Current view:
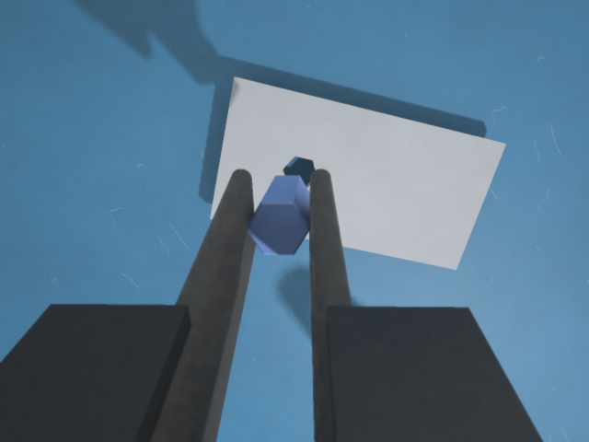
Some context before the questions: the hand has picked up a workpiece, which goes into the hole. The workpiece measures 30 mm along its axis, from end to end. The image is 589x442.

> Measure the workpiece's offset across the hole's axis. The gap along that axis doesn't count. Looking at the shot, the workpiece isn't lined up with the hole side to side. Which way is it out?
Left
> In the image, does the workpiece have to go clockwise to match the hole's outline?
Yes.
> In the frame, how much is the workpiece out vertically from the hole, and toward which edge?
1 mm, toward the top edge
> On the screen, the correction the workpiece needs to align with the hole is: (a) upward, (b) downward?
(b) downward
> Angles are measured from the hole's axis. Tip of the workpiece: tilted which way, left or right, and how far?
5° to the right
